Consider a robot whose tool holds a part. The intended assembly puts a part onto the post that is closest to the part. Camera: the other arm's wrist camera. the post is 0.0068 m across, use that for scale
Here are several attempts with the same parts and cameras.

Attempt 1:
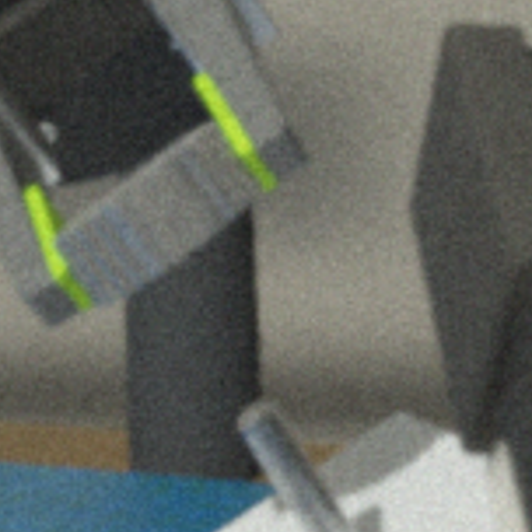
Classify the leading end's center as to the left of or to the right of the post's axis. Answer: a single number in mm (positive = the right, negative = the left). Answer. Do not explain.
4.1
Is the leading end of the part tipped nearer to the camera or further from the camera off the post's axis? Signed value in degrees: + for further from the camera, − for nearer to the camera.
1
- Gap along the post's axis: 27.3 mm

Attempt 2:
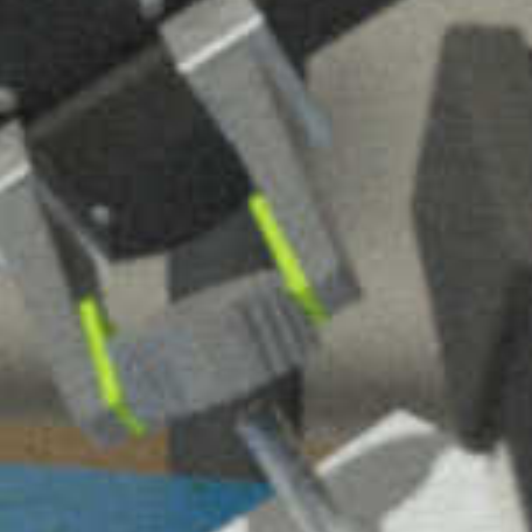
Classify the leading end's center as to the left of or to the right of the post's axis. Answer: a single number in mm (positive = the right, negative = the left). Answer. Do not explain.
-1.0
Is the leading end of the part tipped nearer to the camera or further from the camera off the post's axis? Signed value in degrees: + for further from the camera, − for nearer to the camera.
-1
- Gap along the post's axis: 5.4 mm

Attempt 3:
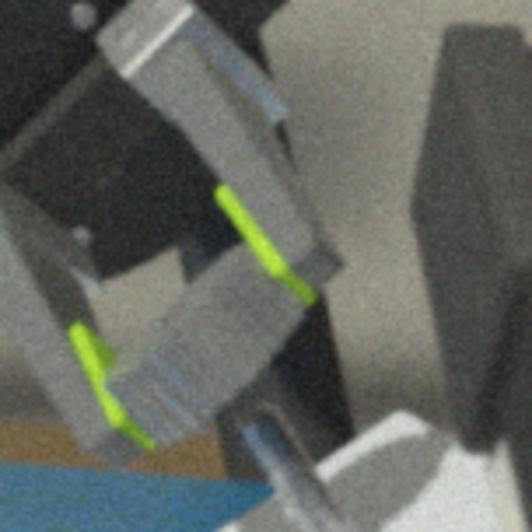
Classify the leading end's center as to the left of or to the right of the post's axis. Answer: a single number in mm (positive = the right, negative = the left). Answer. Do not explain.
0.3
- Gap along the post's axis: 6.9 mm

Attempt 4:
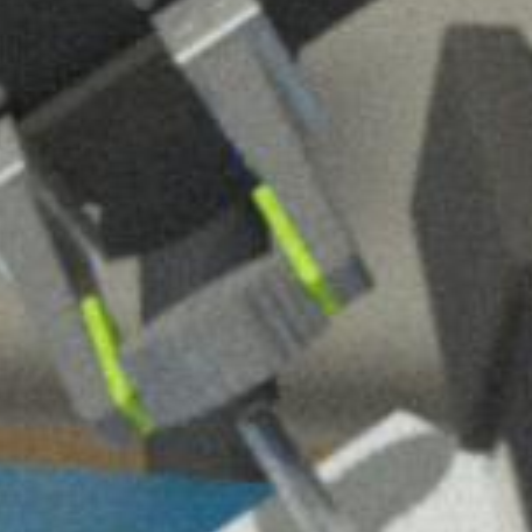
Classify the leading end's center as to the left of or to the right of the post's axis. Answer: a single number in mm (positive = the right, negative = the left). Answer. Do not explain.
1.6
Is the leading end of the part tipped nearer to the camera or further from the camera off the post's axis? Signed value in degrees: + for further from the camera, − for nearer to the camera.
-2
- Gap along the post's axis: 6.1 mm

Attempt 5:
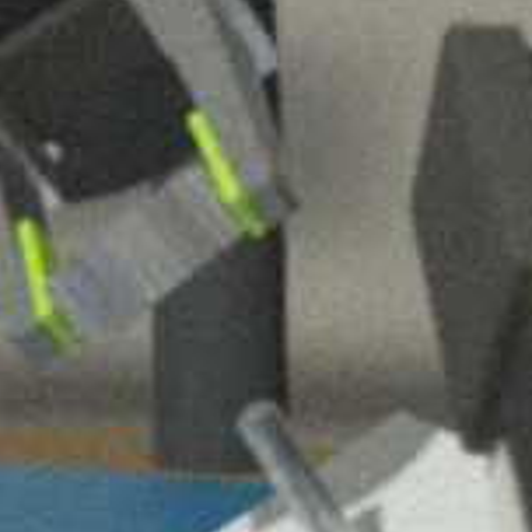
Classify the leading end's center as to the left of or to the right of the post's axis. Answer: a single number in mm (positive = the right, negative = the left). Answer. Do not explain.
-0.7
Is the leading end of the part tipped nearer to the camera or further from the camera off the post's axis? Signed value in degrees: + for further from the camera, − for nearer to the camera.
-7
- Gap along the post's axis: 22.4 mm

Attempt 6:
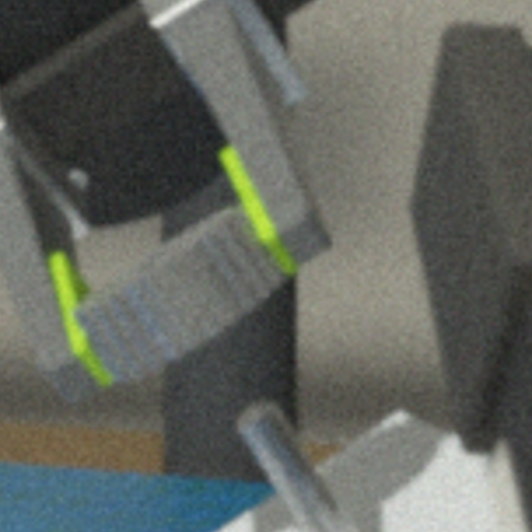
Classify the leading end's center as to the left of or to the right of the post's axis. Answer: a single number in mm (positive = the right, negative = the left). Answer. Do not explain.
0.0
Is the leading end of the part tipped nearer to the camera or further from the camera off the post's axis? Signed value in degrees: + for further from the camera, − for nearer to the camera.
0
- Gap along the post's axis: 15.1 mm

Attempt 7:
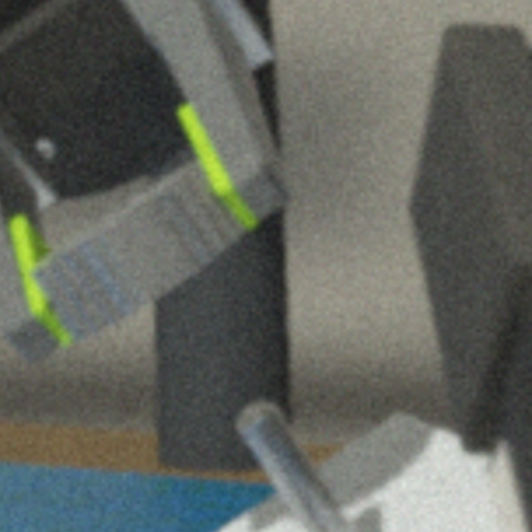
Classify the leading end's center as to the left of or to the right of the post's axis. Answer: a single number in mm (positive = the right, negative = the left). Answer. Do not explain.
-1.8
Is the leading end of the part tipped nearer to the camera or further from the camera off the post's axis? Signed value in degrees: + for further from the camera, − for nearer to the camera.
0
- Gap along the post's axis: 24.2 mm

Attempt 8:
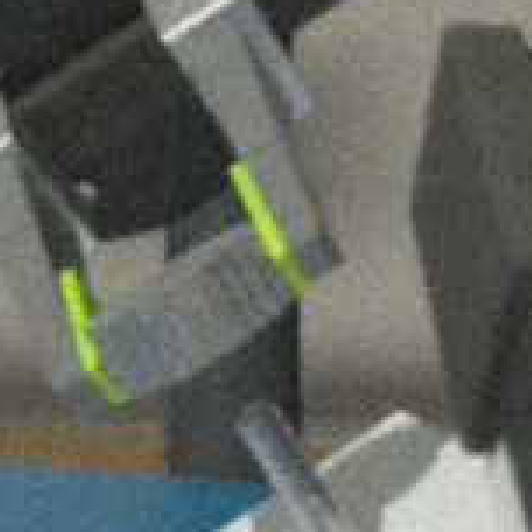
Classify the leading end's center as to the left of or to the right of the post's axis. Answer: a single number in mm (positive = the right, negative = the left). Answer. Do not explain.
0.0
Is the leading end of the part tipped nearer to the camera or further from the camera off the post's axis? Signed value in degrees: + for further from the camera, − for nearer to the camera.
0
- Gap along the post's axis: 12.0 mm
